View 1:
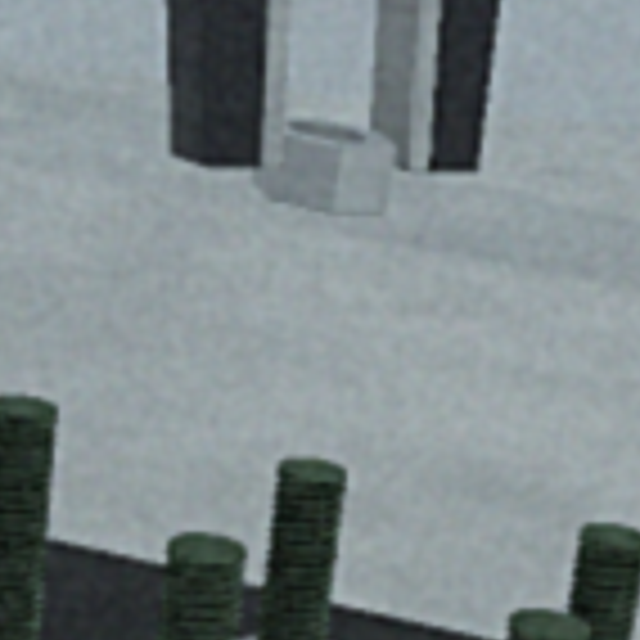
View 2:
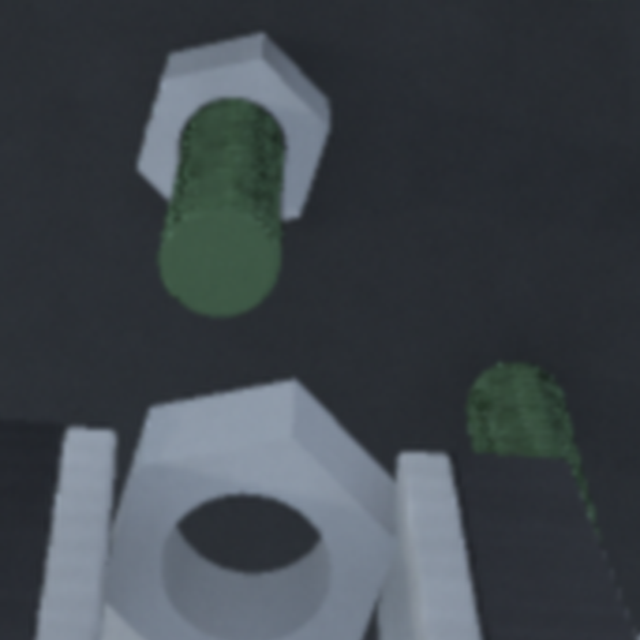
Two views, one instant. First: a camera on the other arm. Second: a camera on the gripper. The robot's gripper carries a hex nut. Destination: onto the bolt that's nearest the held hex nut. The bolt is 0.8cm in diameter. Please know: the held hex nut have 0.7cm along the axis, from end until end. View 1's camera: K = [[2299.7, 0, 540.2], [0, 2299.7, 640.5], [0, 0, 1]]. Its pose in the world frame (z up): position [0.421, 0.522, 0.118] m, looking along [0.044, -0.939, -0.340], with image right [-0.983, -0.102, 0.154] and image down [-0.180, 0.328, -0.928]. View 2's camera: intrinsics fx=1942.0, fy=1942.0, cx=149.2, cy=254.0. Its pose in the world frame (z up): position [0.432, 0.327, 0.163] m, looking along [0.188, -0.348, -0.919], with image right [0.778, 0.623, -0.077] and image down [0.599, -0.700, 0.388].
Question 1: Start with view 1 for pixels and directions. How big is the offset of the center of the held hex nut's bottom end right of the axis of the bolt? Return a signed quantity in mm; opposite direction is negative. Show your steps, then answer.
Leading end at [317, 197], bolt at [312, 467]
Gap along the axis ≈ 28.8 mm
Pushed straight on, it lands at [284, 464]
Its miss has a component of 28.1 px left
Scale that way ≈ 9.38 px/mm
Offset = 28.1 / 9.38 = 3.0 mm
=> -3.0

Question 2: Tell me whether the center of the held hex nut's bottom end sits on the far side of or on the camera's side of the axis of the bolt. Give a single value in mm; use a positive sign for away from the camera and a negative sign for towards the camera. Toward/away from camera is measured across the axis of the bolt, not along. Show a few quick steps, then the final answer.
View 1: leading end at [317, 197], bolt at [312, 467]
View 2: leading end at [251, 503], bolt at [219, 264]
Let g be the gap along the axis, d the offset away from view 1's camera, and s the offset to the right in view 1
s ≈ -3.0 mm
In view 1 it looks 27.5 mm out along the axis: 0.96 g + 0.28 d = 27.5
In view 2 it looks 12.0 mm out along the axis: 0.39 g + 0.84 d - 0.37 s = 12.0
Solving: g = 28.8 mm, d = -0.4 mm
=> -0.4

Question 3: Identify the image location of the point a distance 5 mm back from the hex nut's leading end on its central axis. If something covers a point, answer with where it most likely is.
[324, 149]

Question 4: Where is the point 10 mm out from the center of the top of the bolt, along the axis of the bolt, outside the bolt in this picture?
[324, 377]

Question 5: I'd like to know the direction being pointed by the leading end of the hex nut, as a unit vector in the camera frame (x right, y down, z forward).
[-0.18, 0.91, 0.37]

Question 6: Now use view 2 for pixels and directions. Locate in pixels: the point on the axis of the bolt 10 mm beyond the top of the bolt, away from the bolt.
[212, 329]

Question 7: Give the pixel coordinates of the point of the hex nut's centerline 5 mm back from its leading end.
[247, 551]

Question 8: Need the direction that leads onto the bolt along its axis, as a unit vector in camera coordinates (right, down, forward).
[0.08, -0.39, 0.92]

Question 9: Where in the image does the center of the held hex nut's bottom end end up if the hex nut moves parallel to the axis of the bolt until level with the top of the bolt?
[263, 279]

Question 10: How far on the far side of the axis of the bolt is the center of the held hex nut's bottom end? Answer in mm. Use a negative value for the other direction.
0.8

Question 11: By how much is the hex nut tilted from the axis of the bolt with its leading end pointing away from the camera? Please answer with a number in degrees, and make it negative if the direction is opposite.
2
